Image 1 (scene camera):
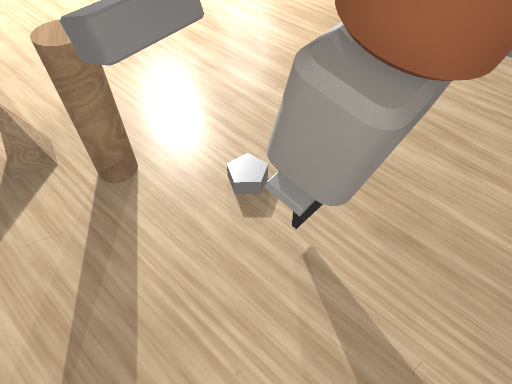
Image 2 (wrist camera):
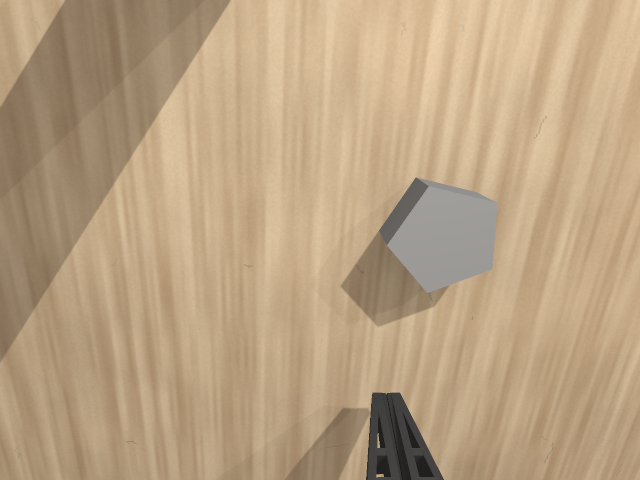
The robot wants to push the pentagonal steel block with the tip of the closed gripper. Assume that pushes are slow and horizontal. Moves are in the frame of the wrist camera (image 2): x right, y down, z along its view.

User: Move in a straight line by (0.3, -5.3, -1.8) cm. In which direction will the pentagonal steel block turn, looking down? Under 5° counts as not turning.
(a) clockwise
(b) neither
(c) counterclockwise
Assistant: a

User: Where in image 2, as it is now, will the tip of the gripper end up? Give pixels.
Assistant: (405, 247)

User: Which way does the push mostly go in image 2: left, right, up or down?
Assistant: up

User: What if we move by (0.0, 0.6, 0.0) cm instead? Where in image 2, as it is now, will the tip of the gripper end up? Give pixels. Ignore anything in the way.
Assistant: (385, 413)

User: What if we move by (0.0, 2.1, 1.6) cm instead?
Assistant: (378, 433)

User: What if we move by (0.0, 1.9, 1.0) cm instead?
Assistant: (381, 436)

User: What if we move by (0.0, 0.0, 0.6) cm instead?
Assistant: (382, 389)

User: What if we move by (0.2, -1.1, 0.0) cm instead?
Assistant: (391, 365)
